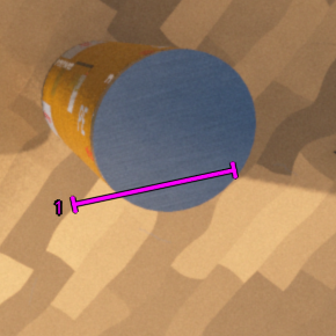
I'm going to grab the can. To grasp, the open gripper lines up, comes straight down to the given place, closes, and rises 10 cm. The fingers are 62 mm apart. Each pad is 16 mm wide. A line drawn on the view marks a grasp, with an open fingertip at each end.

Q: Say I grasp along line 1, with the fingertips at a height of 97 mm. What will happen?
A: It slips out as the fingers close.
